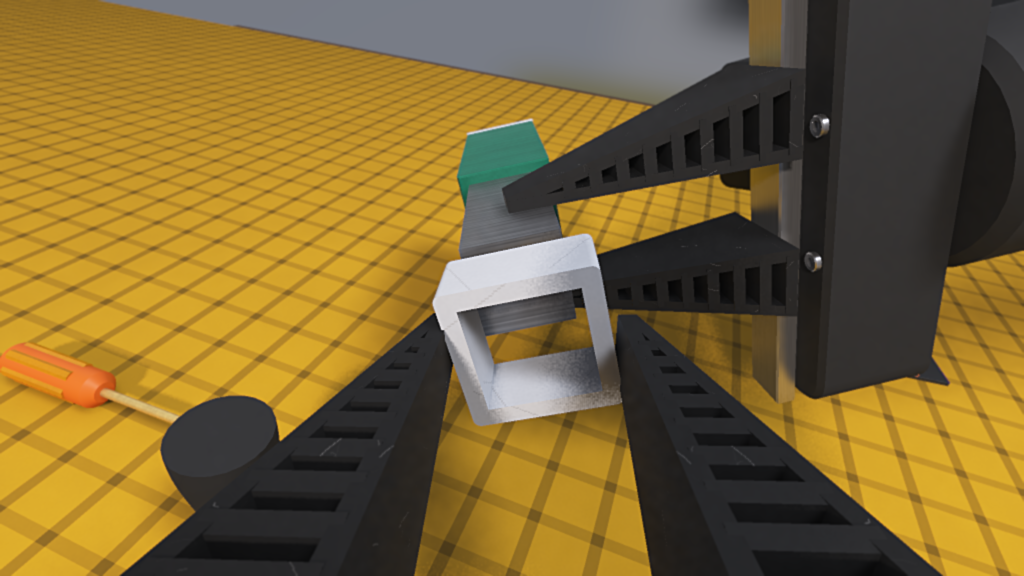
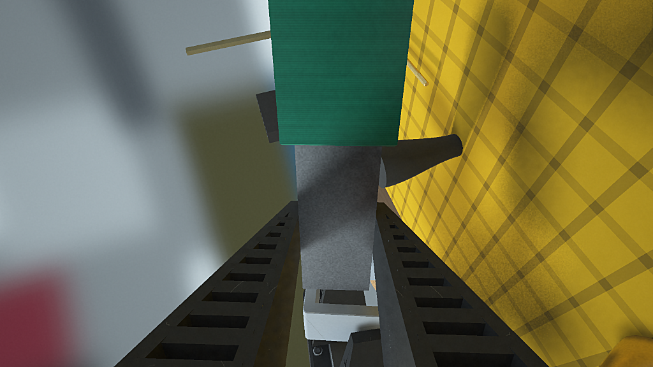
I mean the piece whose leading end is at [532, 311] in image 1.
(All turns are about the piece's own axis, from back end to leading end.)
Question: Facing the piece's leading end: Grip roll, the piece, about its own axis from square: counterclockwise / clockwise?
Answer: Clockwise

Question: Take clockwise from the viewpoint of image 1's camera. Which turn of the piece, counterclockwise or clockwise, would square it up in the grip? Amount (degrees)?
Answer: Clockwise, 13°

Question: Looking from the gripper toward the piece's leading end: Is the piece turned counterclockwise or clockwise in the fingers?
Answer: Counterclockwise
